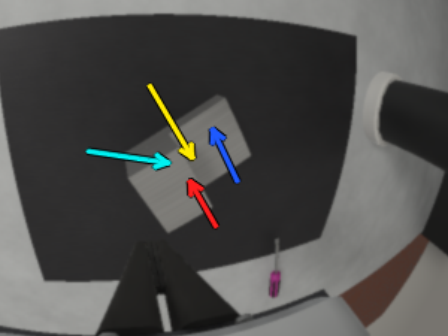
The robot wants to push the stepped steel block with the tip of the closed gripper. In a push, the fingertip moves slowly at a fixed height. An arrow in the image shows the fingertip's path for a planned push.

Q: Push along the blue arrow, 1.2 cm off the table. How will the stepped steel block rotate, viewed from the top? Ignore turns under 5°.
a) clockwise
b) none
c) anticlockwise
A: c
